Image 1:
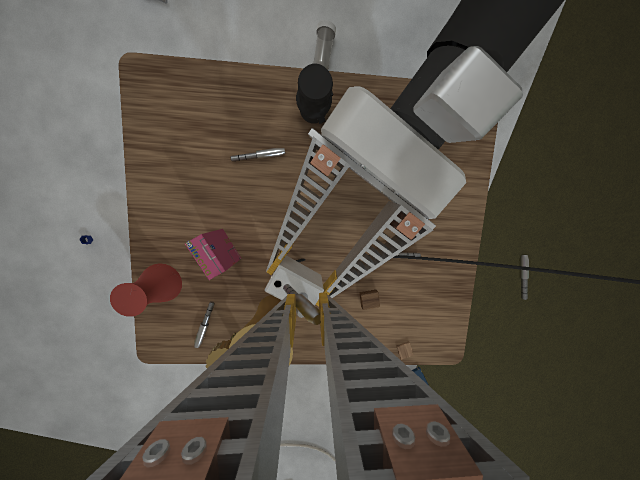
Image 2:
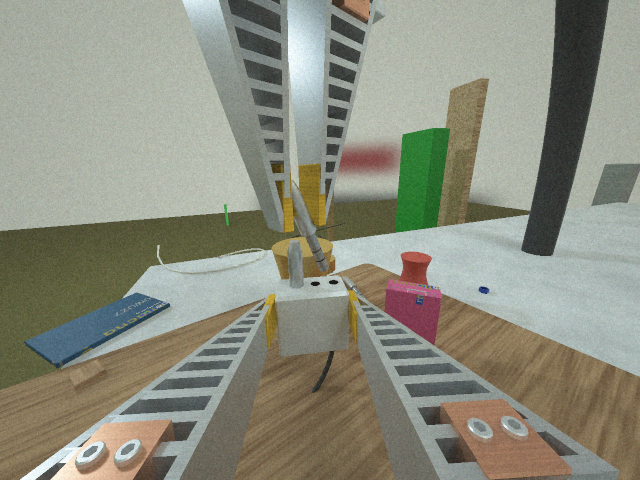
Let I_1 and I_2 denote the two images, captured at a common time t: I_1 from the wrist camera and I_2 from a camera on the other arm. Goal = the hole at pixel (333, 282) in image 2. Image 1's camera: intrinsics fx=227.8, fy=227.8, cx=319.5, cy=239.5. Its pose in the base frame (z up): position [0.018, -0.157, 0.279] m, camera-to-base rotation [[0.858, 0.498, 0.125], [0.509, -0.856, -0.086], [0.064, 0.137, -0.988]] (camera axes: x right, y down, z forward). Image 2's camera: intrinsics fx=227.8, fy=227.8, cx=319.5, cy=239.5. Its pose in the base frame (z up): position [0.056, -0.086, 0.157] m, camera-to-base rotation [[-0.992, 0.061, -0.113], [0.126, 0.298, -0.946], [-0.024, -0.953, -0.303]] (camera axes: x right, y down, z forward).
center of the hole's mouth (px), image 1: (277, 283)
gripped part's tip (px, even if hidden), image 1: (286, 287)
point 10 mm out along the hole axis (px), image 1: (276, 288)
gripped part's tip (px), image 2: (324, 269)
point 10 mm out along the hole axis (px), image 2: (333, 269)
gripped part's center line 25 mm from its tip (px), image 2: (311, 238)
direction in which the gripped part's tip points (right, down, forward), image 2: [0.33, 0.81, 0.49]
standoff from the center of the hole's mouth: 13 mm
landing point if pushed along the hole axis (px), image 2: (325, 287)
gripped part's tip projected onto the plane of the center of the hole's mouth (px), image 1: (287, 282)

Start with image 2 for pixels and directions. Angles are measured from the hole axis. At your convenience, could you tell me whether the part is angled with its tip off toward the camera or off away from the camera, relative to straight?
Away

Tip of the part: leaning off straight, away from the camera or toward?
Away

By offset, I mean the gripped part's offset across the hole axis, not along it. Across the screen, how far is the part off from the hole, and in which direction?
6 mm to the left

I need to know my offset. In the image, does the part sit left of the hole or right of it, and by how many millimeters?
Left of it, 6 mm

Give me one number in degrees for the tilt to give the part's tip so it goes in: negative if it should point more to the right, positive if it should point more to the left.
+17°

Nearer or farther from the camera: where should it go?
farther

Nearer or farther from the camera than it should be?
nearer

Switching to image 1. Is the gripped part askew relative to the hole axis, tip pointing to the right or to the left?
left

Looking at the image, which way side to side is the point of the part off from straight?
Left
